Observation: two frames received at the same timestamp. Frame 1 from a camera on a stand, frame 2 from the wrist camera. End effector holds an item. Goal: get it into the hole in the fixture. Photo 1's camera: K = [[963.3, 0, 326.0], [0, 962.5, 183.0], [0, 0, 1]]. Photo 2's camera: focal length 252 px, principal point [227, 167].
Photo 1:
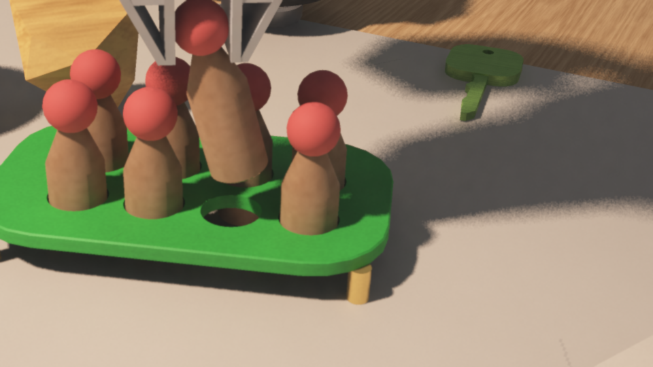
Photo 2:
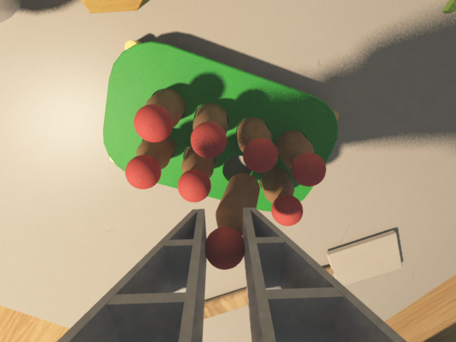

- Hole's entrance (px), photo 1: [231, 210]
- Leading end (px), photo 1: [239, 167]
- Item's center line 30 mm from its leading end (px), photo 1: [205, 45]
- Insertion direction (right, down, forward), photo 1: [-0.05, 0.87, 0.50]
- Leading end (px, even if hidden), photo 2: [244, 186]
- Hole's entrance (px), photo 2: [238, 170]
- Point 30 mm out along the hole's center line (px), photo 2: [243, 210]
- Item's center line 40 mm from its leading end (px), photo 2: [220, 263]
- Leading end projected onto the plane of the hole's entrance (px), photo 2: [241, 173]
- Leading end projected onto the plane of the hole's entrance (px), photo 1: [239, 213]
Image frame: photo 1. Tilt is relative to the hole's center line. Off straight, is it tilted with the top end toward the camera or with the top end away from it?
Top toward
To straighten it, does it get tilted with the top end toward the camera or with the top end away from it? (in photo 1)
Top away
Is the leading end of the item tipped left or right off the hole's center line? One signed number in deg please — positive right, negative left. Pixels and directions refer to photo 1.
14
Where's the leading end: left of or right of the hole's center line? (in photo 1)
Right
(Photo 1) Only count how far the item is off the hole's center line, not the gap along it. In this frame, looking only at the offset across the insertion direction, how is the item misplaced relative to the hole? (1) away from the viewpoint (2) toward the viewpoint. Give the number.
2
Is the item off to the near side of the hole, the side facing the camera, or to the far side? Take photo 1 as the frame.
near
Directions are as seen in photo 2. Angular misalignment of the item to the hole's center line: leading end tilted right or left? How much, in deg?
Right, 14 deg
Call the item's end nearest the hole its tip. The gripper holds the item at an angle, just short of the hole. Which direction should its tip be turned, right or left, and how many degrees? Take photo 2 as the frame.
Left, 14 degrees
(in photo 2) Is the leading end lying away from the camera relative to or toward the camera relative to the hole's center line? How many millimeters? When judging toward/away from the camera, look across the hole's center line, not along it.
Away, 1.8 mm
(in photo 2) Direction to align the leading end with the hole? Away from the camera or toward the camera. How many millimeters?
Toward, 1.8 mm
